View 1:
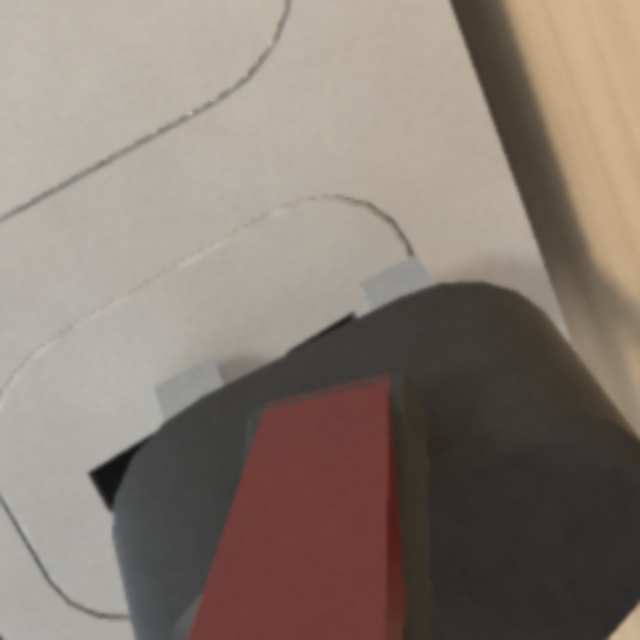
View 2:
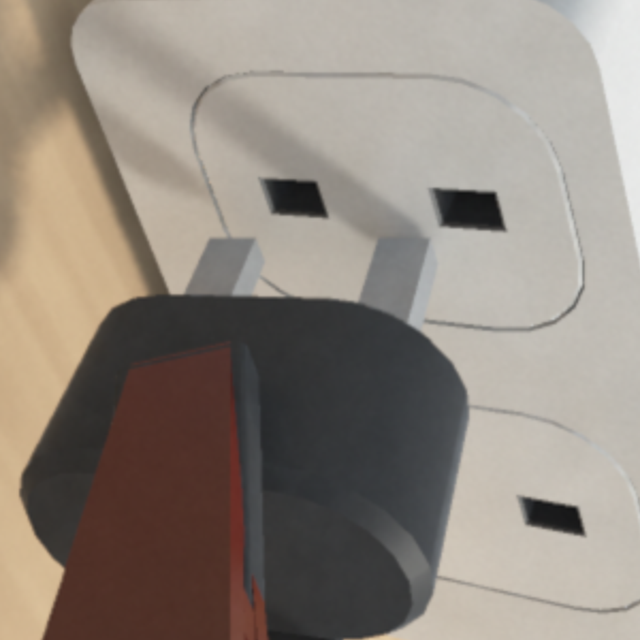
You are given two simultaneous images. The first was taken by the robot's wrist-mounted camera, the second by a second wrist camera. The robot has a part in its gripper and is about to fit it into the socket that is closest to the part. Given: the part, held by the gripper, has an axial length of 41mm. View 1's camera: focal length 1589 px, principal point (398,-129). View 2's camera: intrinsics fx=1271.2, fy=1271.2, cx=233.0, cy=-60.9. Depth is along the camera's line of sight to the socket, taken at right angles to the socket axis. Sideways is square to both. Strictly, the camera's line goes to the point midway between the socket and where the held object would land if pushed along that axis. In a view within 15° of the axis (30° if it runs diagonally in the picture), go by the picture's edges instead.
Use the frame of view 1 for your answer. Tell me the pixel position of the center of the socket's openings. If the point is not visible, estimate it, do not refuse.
(234,410)
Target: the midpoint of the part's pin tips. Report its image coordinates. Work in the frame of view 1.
(292,332)
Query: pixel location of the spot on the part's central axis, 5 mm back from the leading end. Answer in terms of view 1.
(305,360)
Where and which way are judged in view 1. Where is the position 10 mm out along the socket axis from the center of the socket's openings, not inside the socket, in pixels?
(269,469)
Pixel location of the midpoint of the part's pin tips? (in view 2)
(321,247)
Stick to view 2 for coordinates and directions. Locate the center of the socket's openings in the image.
(376,203)
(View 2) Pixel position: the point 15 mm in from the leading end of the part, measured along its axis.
(286,344)
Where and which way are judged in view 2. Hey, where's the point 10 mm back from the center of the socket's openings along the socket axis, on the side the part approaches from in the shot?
(345,262)
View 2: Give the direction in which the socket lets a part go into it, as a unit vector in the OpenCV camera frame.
[0.43, -0.50, 0.76]
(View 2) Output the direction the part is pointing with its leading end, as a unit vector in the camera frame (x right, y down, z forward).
[0.31, -0.52, 0.79]
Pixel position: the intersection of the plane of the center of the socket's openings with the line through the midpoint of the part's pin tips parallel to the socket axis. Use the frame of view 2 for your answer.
(326,237)
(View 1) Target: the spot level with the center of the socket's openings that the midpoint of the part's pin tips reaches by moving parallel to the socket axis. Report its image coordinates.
(286,323)
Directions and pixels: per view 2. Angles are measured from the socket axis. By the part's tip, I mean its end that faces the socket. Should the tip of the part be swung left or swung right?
It should be swung right.
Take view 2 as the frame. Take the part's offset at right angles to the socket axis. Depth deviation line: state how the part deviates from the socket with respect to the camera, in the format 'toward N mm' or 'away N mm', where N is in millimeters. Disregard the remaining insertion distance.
away 9.6 mm
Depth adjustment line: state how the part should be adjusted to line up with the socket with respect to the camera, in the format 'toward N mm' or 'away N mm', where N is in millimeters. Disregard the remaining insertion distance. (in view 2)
toward 9.6 mm
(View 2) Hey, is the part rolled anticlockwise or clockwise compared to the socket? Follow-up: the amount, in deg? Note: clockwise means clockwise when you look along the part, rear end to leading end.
1° clockwise
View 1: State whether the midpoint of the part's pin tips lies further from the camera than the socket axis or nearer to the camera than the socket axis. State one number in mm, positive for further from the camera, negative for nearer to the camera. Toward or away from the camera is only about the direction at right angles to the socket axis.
-5.0
